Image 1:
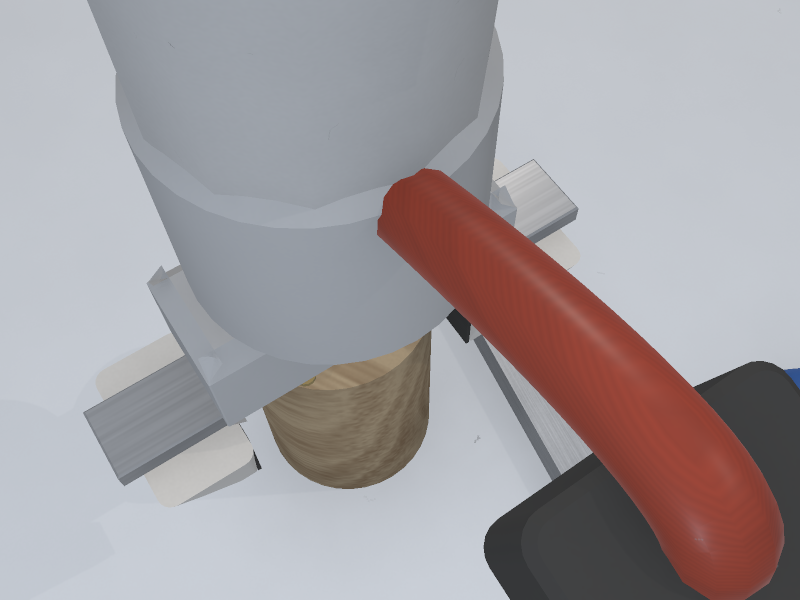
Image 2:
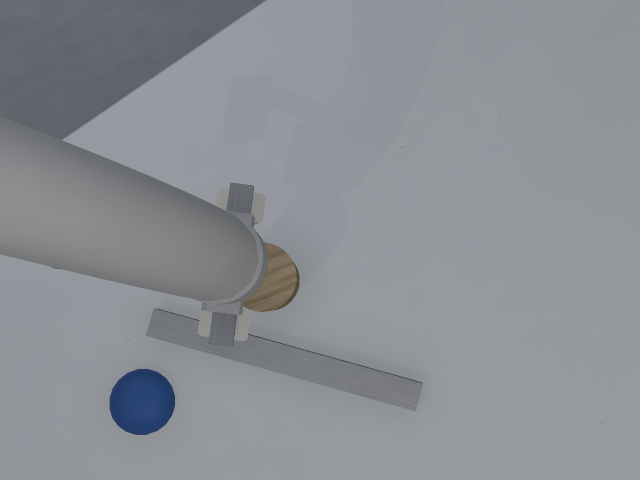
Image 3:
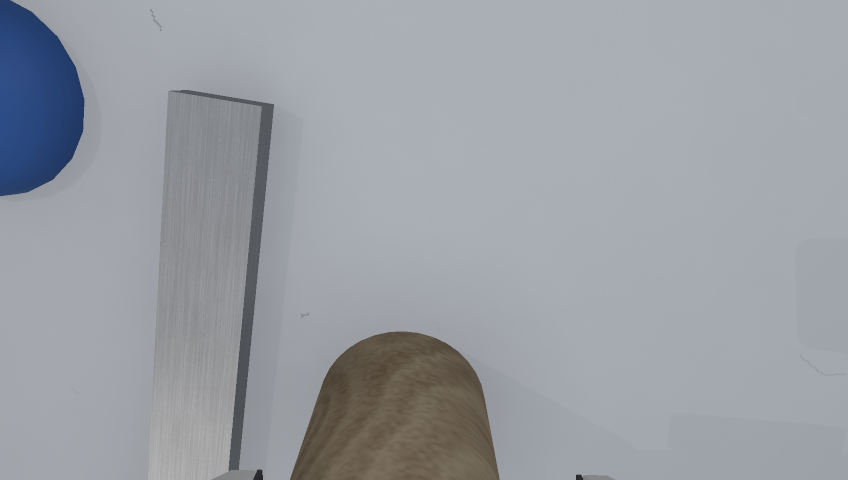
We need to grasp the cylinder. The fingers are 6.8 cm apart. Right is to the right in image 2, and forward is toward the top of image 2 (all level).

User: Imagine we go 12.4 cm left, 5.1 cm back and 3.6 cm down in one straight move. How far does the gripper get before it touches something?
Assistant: All the way
